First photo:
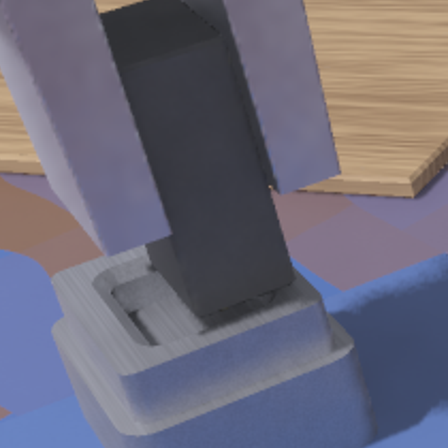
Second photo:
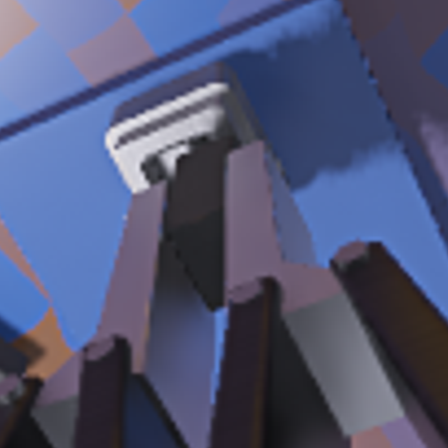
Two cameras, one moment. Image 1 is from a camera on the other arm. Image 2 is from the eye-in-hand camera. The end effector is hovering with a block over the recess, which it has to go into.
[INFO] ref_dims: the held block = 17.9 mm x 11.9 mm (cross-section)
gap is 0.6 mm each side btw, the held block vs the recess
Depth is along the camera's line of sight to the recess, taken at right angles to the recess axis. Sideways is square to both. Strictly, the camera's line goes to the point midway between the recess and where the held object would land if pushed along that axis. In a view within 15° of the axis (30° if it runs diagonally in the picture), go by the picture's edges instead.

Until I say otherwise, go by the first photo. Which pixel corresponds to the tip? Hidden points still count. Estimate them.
x=223, y=272
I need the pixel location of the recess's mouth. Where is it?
x=182, y=287
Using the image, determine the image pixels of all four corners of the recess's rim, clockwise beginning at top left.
x=102, y=276, x=210, y=238, x=266, y=298, x=153, y=341
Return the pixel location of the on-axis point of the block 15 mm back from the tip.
x=184, y=153
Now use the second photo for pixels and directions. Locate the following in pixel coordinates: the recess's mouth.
x=198, y=191
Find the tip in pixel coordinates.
x=221, y=183
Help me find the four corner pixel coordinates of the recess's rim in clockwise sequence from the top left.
x=146, y=163, x=207, y=137, x=250, y=218, x=189, y=242
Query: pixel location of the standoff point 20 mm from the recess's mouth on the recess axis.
x=195, y=242
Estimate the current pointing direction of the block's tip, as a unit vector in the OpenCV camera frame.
[0.03, -0.44, 0.90]
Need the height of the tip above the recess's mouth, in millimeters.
0.2
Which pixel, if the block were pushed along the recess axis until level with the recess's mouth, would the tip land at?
x=221, y=183
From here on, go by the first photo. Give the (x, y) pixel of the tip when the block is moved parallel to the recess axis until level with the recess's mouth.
x=223, y=273
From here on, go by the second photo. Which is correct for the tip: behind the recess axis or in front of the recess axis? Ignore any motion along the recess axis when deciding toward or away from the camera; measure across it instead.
in front
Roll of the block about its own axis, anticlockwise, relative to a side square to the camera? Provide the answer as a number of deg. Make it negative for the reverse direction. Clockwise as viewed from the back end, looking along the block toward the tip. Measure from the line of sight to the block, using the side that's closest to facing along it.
+27
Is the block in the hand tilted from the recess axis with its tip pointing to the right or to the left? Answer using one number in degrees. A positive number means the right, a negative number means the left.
0
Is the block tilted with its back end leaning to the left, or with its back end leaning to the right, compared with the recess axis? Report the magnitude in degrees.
0°
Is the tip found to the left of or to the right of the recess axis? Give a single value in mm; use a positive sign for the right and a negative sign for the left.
+4.3
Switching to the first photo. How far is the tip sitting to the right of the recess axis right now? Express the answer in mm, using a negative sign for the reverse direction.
+4.7
